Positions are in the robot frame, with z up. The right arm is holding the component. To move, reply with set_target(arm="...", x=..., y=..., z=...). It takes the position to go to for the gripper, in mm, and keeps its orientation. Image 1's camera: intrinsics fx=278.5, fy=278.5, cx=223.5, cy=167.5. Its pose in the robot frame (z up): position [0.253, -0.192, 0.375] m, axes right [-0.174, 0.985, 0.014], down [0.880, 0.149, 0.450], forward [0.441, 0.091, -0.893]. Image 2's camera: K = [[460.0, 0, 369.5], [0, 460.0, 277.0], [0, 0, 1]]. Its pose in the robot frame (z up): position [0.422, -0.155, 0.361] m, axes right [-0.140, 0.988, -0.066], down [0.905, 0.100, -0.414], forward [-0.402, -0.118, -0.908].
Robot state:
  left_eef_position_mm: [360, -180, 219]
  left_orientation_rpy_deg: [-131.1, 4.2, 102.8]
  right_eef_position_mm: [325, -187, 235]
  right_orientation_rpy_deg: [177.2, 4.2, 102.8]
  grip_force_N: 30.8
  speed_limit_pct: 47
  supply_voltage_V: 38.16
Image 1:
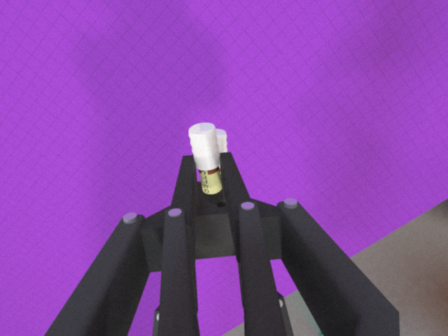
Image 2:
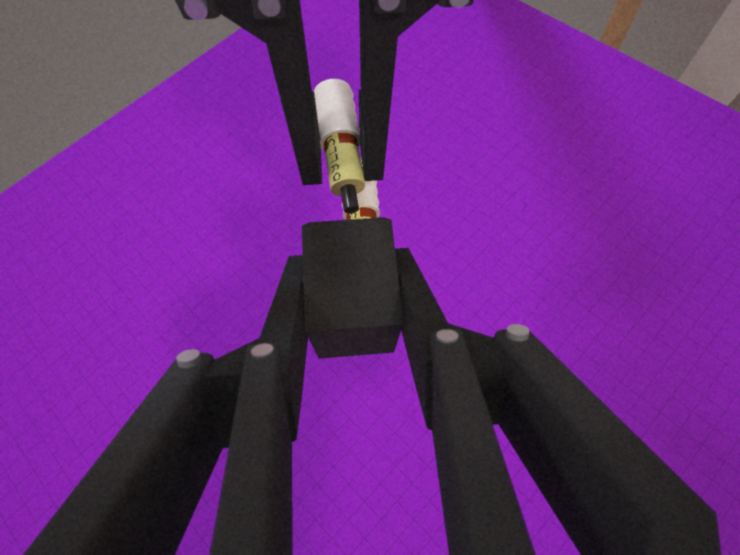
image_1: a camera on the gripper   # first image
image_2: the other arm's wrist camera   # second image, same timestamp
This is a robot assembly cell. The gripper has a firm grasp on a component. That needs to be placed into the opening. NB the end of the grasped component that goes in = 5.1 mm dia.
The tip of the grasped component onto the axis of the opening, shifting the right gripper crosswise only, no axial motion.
set_target(arm="right", x=324, y=-183, z=233)
